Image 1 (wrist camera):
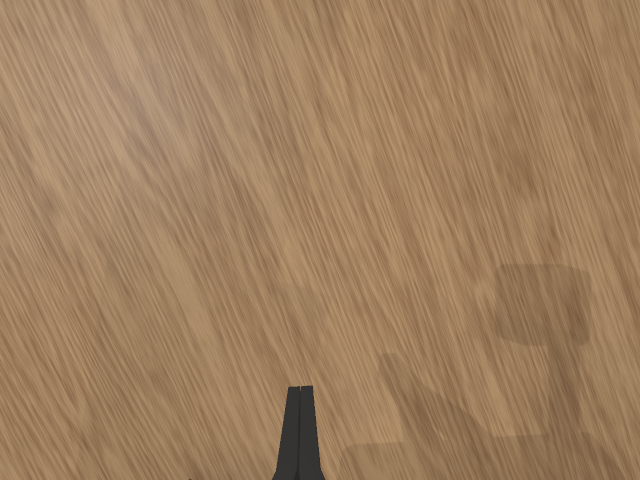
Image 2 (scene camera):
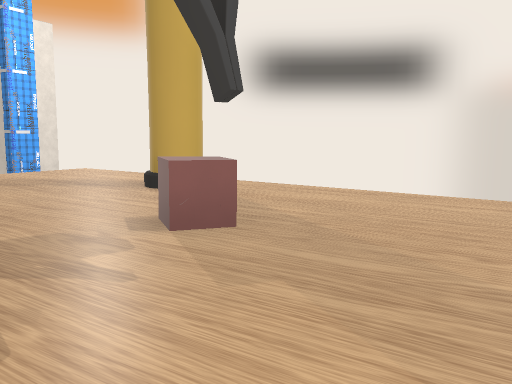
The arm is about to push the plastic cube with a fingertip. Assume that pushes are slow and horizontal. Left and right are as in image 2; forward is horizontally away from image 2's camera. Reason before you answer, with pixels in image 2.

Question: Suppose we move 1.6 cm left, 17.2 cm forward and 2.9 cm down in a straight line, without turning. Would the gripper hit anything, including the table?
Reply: Path of the gripper's tip: [228, 96] to [222, 145]
Height above the table: 9.1 cm to 6.3 cm
Nothing is in the way.
Answer: No.
